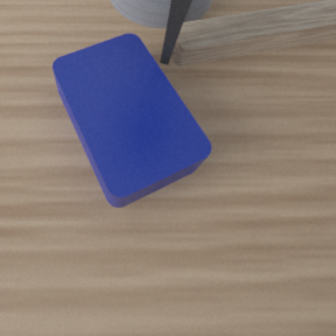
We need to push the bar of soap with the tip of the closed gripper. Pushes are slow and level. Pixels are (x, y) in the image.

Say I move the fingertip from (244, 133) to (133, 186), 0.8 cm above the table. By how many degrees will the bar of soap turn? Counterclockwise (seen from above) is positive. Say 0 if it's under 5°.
-37
